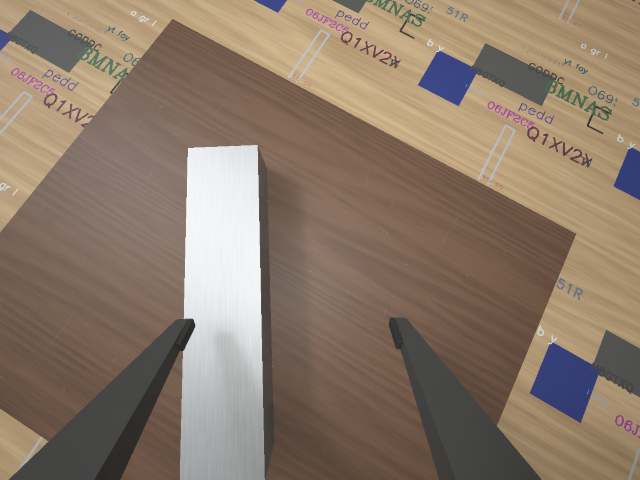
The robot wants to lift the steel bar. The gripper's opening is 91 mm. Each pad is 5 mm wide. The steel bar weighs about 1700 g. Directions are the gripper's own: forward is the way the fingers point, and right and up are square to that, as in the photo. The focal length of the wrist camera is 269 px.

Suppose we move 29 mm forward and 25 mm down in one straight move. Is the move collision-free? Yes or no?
No

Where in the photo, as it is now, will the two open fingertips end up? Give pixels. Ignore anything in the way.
(222, 313) and (371, 312)

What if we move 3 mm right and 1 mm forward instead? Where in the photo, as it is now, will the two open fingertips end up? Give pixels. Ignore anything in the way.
(202, 319) and (394, 318)
